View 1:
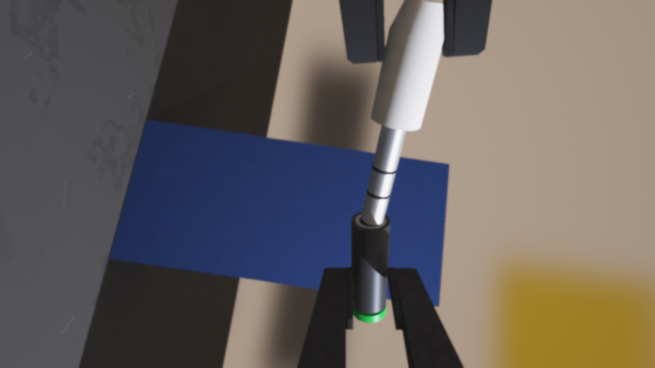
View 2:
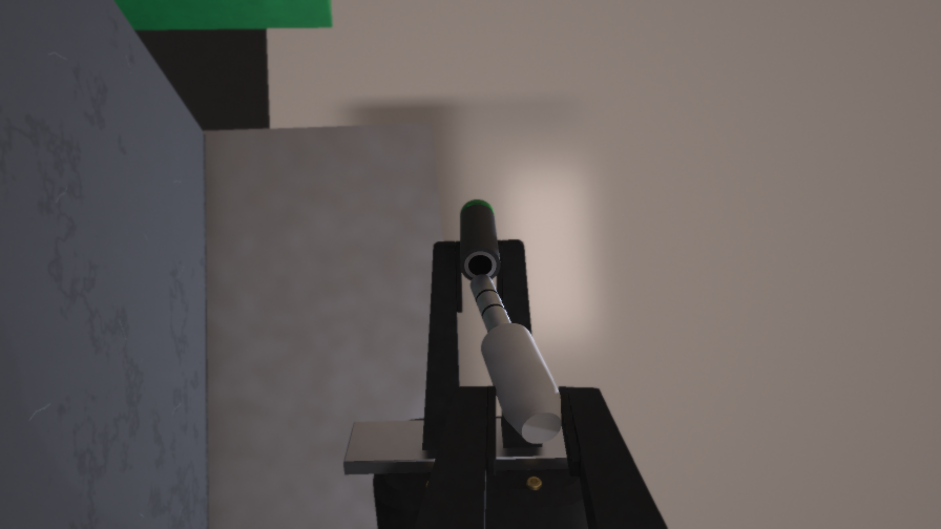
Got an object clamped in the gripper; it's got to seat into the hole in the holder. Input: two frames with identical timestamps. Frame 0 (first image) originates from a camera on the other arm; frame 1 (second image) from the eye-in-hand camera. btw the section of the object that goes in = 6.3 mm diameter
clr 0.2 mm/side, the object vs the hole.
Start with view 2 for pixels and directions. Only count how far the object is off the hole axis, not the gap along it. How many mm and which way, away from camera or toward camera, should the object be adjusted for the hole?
4.2 mm toward the camera.
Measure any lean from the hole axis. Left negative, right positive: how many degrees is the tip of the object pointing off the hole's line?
-10.2°
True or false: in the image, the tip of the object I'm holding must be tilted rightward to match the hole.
True
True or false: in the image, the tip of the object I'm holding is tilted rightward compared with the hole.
False
